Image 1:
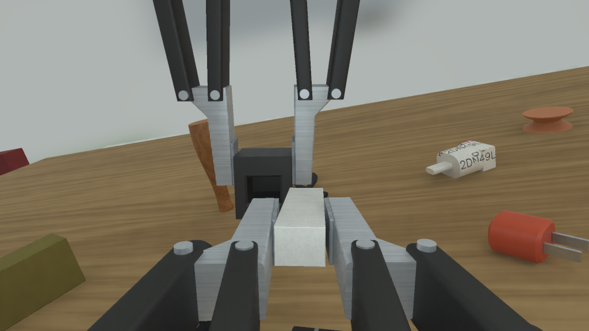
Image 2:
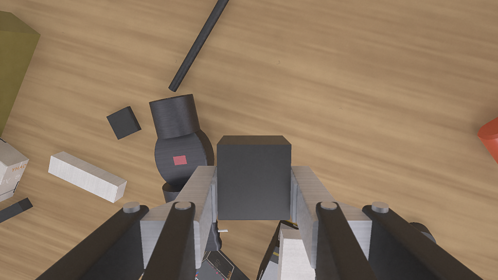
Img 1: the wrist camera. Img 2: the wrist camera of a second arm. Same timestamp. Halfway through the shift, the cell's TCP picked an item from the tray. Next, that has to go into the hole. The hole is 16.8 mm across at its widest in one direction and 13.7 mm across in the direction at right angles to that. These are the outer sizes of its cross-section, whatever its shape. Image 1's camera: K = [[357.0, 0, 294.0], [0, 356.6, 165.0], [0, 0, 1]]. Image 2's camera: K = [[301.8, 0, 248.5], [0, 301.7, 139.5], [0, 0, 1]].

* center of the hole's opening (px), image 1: (263, 190)
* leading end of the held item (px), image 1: (306, 200)
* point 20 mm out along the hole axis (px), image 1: (259, 202)
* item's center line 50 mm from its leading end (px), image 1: (301, 235)
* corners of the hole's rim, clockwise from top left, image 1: (246, 177), (279, 177), (280, 203), (247, 203)
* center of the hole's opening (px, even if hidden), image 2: (253, 206)
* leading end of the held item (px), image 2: (298, 234)
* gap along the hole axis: 14 mm
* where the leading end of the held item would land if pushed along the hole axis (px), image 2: (299, 205)
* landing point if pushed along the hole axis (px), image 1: (305, 192)

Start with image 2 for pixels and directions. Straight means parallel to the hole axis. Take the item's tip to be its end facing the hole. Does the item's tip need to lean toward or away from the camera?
It needs to lean toward the camera.

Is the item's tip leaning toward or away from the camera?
It's leaning away from the camera.

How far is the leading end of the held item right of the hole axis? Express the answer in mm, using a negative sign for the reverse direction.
+21

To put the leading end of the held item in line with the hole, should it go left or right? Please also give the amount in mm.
left, 21 mm

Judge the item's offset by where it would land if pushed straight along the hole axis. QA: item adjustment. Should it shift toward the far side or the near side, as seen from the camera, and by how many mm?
Near side, 3 mm

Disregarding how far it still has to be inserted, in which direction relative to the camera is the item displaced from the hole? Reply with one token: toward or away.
away

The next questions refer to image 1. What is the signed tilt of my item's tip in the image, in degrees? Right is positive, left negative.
4°

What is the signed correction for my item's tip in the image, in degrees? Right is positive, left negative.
-4°

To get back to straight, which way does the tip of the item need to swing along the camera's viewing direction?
Toward the camera

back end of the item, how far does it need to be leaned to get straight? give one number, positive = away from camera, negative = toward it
+3°
